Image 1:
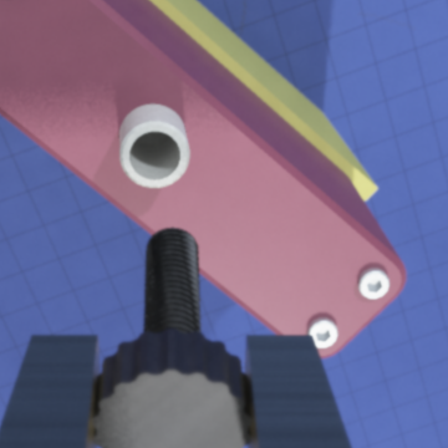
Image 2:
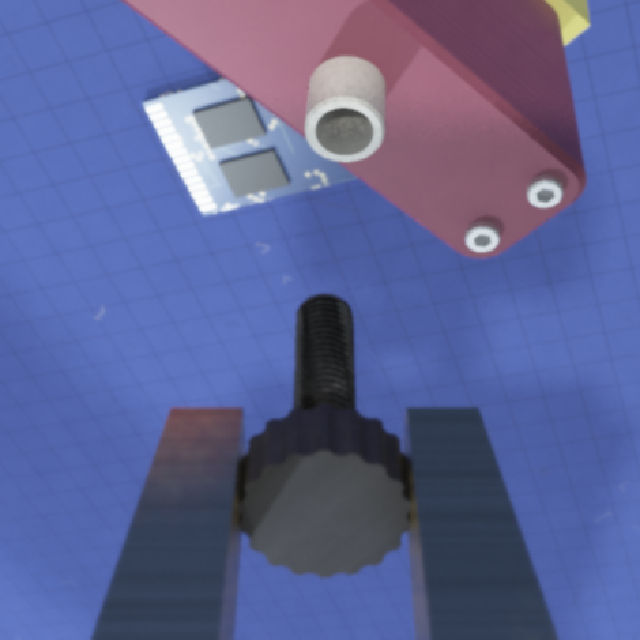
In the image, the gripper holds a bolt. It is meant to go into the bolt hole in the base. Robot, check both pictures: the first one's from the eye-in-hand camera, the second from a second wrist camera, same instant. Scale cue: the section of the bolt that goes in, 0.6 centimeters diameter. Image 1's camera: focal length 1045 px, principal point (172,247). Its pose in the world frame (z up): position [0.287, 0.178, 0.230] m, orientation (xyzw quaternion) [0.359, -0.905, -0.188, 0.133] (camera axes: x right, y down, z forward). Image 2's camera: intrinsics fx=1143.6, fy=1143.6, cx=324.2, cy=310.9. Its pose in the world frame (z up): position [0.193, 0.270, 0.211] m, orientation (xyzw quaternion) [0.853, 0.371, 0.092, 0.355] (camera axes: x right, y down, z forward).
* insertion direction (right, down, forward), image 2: [0.05, -0.71, 0.70]
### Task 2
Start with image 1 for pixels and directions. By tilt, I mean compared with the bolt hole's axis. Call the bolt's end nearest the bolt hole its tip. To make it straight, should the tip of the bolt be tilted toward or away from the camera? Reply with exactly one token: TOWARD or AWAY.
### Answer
AWAY
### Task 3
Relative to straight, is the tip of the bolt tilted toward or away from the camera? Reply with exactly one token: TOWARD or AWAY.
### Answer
TOWARD
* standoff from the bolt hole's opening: 31.9 mm
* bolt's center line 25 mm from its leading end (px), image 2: (324,483)
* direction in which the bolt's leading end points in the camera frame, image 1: [0.00, -0.56, 0.83]
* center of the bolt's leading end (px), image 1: (172,247)
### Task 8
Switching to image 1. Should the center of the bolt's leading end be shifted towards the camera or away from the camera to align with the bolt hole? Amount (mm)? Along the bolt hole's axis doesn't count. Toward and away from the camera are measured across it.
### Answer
towards, 0.4 mm
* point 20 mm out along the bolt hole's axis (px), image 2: (337,241)
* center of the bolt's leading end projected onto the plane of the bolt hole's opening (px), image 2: (338,129)
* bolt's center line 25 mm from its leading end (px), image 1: (172,400)
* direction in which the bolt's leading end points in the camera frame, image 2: [0.00, -0.56, 0.83]
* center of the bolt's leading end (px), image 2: (324,316)
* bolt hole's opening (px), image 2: (344,132)
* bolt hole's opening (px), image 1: (154,155)
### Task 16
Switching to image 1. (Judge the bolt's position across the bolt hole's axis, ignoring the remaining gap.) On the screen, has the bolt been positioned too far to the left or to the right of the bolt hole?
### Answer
It has been positioned too far to the right.
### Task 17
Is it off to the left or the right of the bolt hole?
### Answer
right
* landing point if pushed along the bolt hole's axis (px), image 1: (160,158)
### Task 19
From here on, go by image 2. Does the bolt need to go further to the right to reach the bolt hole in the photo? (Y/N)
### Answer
Y
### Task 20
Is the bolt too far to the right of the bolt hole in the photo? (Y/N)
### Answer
N
